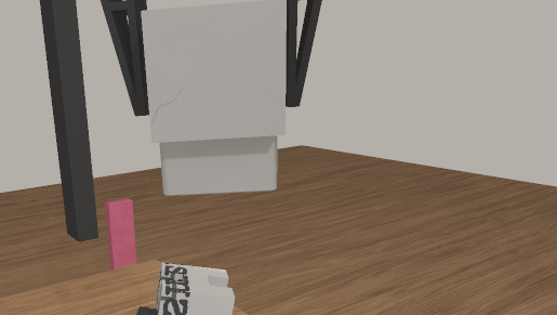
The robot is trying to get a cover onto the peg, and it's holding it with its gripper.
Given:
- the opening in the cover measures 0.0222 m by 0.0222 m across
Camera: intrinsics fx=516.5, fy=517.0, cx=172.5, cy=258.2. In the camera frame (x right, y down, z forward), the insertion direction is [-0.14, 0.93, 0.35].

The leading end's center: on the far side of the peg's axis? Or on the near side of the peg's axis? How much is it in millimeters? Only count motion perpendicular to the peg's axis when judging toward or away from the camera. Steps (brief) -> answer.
Leading end at (219, 180), peg at (196, 278)
Gap along the axis ≈ 30.0 mm
Pushed straight on, it lands at (202, 278)
Its miss has a component of 1.5 px to the far side
Scale that way ≈ 1.26 px/mm
Offset = 1.5 / 1.26 = 1.2 mm
Answer: far side, 1.2 mm
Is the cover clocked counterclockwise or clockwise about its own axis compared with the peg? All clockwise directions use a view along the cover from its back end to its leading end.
clockwise
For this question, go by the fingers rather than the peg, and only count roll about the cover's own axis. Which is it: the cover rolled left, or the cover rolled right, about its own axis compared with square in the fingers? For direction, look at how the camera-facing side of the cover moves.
right
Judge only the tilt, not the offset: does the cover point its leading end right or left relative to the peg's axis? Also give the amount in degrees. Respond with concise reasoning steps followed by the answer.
Leading end at (219, 180)
30 mm back along its center line: (214, 67)
If it were straight, that would be at (238, 68)
The difference has a component of 23.5 px left
At about 3.84 px/mm, that's 23.5 / 3.84 = 6.1 mm
Its back end leans asin(6.1 / 30) = 12° that way, so its leading end points right
Answer: right, 12 deg
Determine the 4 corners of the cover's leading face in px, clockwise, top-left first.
(171, 172), (266, 167), (278, 190), (162, 196)
